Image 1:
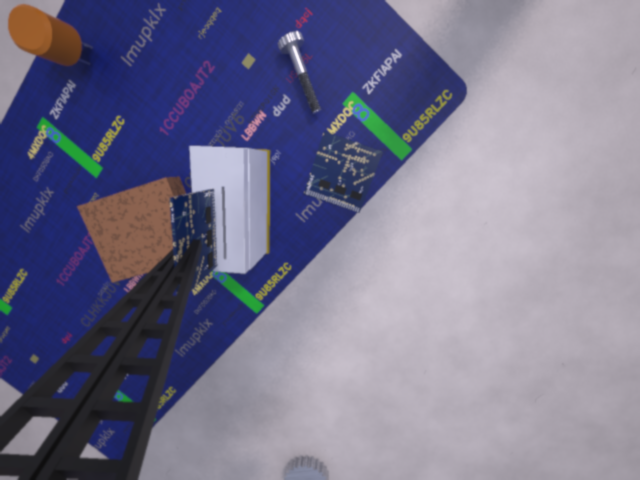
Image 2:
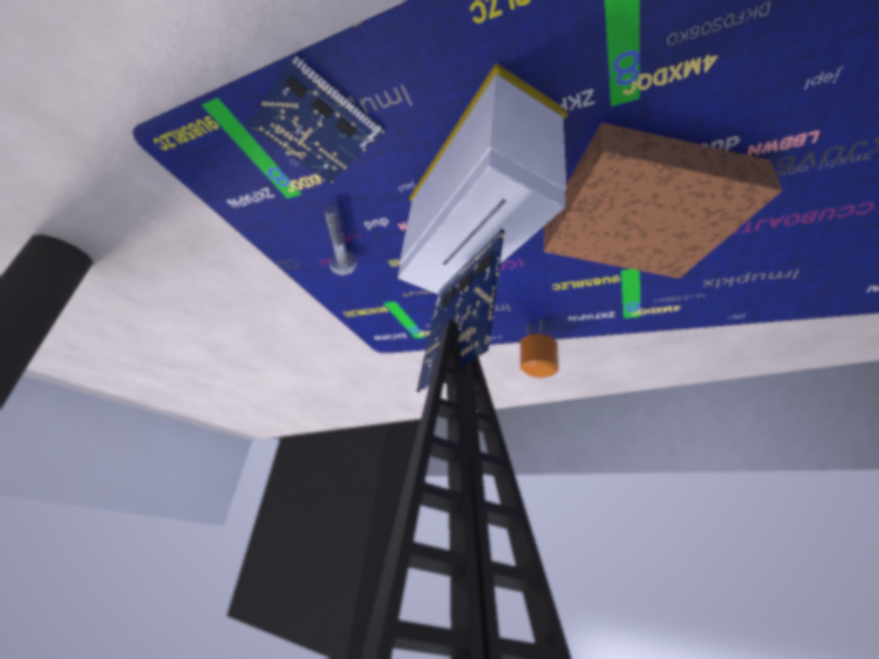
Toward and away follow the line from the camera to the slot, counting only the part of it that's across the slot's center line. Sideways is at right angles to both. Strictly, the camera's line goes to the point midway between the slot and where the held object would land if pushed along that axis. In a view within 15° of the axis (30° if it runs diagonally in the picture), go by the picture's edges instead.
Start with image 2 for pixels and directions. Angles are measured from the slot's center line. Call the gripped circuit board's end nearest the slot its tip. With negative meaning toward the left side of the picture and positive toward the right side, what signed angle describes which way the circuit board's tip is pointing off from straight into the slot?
+4°
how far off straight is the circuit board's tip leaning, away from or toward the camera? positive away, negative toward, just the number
+2°
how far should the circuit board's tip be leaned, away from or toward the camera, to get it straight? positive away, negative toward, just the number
-2°
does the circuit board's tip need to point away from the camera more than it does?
no
